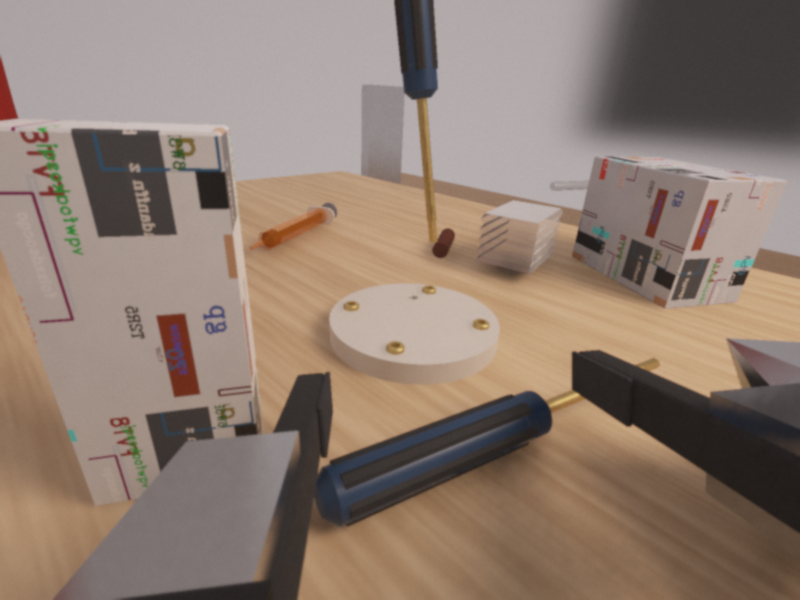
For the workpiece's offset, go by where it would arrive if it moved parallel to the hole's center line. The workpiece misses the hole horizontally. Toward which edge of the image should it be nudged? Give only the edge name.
left
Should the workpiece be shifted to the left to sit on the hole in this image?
Yes
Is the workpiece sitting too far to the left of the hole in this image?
No
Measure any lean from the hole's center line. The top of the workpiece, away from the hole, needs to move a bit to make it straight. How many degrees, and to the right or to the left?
9° to the right
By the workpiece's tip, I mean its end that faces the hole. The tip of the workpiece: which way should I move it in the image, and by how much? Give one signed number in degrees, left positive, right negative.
9°
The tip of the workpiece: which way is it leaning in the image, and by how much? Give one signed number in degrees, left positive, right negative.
-9°
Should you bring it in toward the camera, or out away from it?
In toward the camera
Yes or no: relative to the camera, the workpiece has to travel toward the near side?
Yes
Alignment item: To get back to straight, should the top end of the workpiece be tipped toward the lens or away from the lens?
The top end should be tipped 2° toward the lens.
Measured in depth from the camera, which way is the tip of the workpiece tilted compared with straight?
Toward the camera
